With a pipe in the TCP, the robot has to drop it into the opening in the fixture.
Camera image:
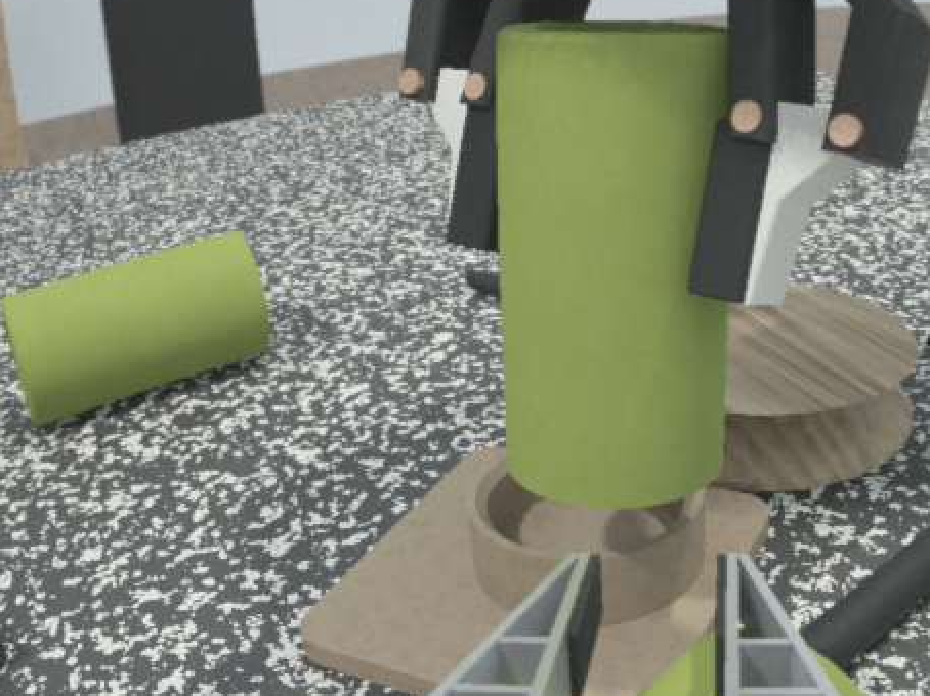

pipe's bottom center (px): (614, 457)
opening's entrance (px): (584, 490)
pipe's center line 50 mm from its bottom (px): (616, 172)
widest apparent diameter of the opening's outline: 199 px
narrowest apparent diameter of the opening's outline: 105 px
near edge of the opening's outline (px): (586, 547)
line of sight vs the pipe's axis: 65°
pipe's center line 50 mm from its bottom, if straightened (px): (604, 178)
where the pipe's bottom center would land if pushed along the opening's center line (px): (618, 533)
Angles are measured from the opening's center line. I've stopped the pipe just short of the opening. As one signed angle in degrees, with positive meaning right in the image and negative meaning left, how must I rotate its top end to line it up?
-2°
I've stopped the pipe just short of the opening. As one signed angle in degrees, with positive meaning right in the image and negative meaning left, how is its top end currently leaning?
2°
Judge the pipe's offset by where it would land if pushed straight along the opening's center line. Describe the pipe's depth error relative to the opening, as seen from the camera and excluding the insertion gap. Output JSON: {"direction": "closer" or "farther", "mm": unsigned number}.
{"direction": "closer", "mm": 15.4}
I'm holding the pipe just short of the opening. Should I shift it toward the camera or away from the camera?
I should shift it away from the camera.
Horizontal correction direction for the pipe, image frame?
left
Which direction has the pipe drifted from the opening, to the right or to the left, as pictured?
It has drifted to the right.
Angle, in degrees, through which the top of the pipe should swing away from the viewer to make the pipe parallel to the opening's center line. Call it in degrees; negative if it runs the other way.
-5
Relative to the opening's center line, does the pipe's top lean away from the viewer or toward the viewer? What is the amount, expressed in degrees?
away, 5°
